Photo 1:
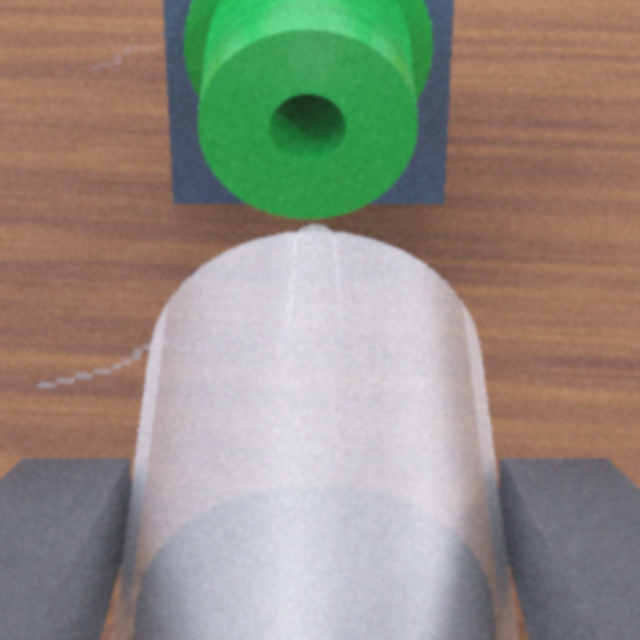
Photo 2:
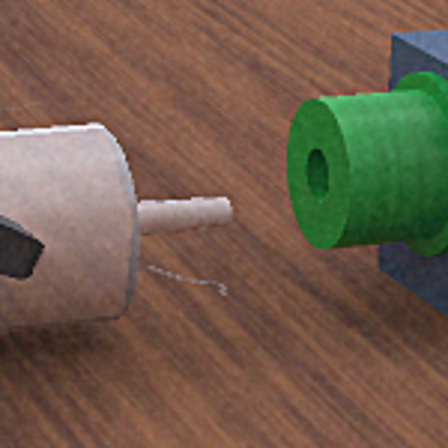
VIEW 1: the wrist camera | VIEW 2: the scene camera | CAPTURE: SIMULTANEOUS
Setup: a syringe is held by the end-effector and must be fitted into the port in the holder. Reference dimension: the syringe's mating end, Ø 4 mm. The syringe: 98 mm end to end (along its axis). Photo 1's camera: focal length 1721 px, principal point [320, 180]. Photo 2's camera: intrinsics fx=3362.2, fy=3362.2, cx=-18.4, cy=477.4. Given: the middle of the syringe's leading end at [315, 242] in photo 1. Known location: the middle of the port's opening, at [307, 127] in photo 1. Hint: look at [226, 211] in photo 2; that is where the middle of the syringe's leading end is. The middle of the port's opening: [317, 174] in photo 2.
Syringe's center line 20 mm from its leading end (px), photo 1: [315, 412]
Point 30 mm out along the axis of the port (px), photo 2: [79, 196]
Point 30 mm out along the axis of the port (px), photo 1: [306, 356]
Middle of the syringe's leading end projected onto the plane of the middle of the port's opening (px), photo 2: [318, 202]
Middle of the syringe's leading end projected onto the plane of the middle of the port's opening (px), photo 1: [315, 161]

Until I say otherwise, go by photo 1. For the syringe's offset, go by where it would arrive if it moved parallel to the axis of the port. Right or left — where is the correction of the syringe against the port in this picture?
Left

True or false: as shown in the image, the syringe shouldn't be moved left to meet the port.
False

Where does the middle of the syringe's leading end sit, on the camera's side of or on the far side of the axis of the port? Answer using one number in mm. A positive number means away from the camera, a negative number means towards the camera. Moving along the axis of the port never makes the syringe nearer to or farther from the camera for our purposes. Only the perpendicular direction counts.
3.3

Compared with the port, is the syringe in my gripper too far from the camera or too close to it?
It's too far from the camera.
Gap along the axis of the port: 11.8 mm
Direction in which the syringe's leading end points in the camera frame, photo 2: [0.94, -0.11, 0.32]
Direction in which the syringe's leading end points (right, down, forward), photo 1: [0.00, -0.53, 0.85]
